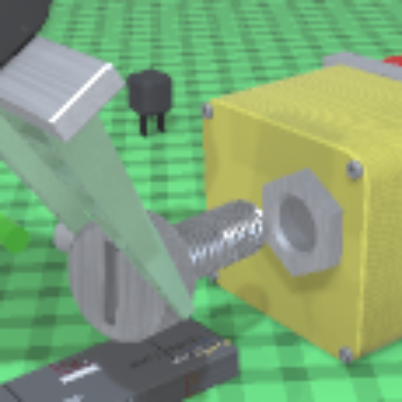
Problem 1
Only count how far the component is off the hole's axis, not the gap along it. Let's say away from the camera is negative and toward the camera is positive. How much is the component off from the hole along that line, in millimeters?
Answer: +3.5 mm
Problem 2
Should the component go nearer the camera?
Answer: No
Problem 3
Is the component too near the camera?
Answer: Yes
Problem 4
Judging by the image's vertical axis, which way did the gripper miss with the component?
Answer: Up
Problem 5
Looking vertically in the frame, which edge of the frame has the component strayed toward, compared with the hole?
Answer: The top edge
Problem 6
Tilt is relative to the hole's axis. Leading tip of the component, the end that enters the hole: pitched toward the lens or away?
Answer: Away
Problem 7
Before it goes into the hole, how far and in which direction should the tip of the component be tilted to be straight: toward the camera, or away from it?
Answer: 19.5° toward the camera
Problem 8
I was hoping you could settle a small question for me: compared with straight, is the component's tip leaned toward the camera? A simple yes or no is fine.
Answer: No
